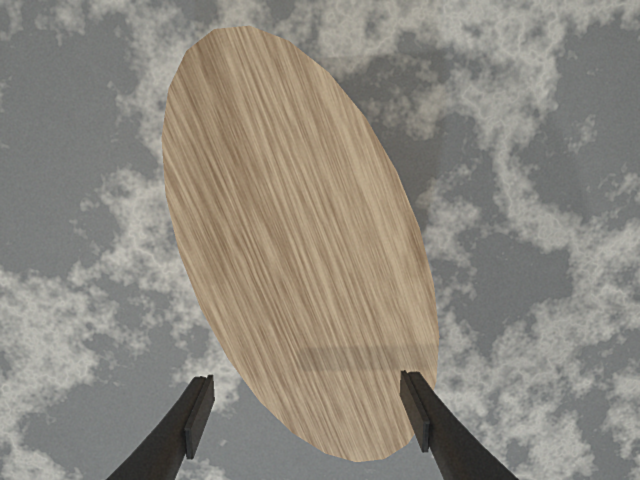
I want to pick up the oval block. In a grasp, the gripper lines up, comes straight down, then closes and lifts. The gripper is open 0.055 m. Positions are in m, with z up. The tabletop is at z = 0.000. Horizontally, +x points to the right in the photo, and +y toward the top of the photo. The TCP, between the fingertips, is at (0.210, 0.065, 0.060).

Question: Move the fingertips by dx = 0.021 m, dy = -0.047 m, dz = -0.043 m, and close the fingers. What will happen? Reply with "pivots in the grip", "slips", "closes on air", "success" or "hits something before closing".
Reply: closes on air

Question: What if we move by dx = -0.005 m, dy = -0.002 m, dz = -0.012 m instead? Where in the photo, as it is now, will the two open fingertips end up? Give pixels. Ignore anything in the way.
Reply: (206, 372) and (376, 368)

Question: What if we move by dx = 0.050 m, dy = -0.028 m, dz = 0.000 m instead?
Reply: (380, 464) and (552, 458)

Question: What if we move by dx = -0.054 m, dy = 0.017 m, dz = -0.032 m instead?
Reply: (78, 297) and (232, 295)
